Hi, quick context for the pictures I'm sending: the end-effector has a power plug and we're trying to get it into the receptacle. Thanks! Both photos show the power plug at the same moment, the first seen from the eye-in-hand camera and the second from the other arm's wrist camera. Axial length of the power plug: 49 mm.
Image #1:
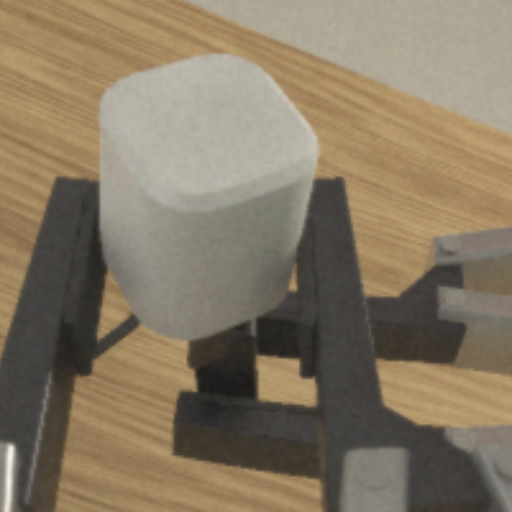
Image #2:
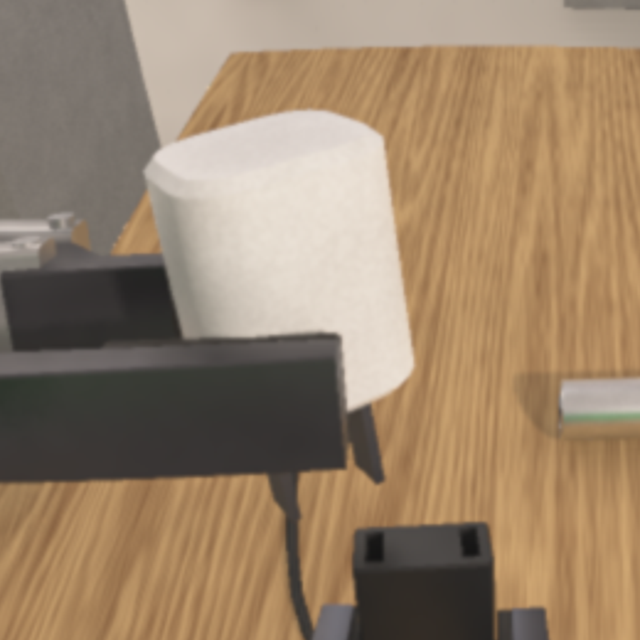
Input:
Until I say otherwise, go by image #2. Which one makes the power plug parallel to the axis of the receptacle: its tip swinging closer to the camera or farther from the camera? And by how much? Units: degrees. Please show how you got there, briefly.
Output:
If it were straight, the power plug would be seen about 60° from end-on
It's seen about 54° from end-on
Its rear end leans 60 - 54 = 6° closer to the camera, so its tip points farther from the camera
Final answer: closer, 6 degrees

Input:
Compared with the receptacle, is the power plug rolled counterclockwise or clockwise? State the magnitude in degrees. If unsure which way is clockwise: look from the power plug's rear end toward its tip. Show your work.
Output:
Across its tip, its midline runs from (283, 513) to (375, 472)
Matched to the receptacle, that would run from (278, 498) to (381, 486)
So it's rolled about 29° counterclockwise
Final answer: counterclockwise, 29 degrees

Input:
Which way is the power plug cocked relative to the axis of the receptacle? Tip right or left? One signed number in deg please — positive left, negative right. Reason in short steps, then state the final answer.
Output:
Tip at (329, 492)
30 mm back along its center line: (286, 292)
If it were straight, that would be at (309, 280)
The difference has a component of 22.2 px left
At about 8.19 px/mm, that's 22.2 / 8.19 = 2.7 mm
Its rear end leans asin(2.7 / 30) = 5° that way, so its tip points right
Final answer: -5

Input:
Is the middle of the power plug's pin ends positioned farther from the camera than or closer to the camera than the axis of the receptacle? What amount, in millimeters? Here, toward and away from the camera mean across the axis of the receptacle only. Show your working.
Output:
Image #2: tip at (329, 492), receptacle at (422, 544)
Image #1: tip at (188, 330), receptacle at (222, 296)
Let g be the gap along the axis, d the offset away from image #2's camera, and s the offset to the right in image #2
s ≈ -11.7 mm
In image #2 it looks 7.6 mm out along the axis: 0.83 g + 0.55 d + 0.03 s = 7.6
In image #1 it looks -5.9 mm across the axis (right is positive): -1.0 d + 0.01 s = -5.9
Solving: g = 5.7 mm, d = 5.8 mm
Final answer: farther, 5.8 mm

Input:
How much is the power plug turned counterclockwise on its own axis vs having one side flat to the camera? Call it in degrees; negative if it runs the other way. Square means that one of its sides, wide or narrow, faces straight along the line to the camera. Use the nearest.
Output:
19

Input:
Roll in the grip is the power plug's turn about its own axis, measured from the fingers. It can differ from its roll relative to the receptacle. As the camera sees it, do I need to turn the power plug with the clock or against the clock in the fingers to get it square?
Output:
with

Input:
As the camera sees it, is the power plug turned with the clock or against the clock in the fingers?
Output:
against

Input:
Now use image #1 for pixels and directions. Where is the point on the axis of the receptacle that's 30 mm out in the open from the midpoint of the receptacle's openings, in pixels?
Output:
(214, 171)

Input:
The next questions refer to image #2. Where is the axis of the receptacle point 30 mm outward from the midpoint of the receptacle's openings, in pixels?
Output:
(410, 333)

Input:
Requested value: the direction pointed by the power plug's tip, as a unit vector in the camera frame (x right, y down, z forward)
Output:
[0.08, 0.88, 0.46]

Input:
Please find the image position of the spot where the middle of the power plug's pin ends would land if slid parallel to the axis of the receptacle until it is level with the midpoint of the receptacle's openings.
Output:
(333, 528)

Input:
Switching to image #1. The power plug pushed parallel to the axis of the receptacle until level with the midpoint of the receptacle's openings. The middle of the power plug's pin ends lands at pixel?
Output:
(190, 351)

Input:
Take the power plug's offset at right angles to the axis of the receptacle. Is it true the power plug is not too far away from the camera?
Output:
Yes

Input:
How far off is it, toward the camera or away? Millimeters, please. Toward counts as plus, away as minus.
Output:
+11.5 mm

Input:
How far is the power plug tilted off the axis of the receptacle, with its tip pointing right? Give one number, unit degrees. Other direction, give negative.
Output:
-6

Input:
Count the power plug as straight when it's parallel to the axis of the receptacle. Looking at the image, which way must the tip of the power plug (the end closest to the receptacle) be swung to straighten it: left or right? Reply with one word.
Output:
right
